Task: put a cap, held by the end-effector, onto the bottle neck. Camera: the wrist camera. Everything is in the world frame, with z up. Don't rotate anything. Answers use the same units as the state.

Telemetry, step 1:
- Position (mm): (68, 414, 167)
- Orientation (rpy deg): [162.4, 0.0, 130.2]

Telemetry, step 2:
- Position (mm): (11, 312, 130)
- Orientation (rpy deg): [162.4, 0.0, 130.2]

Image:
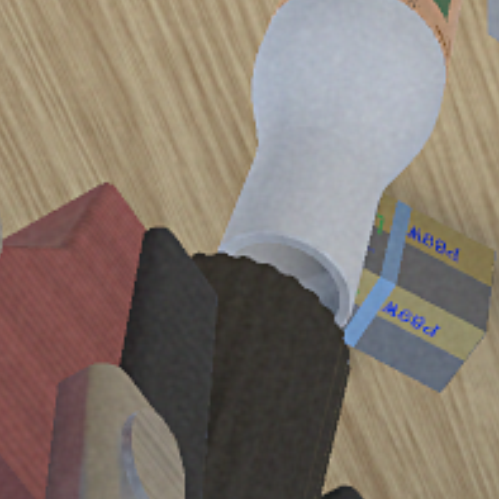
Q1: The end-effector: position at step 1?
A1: (68, 414, 167)

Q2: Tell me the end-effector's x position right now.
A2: 11 mm

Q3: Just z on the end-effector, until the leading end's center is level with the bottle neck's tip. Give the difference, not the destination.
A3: (0, 0, -7)
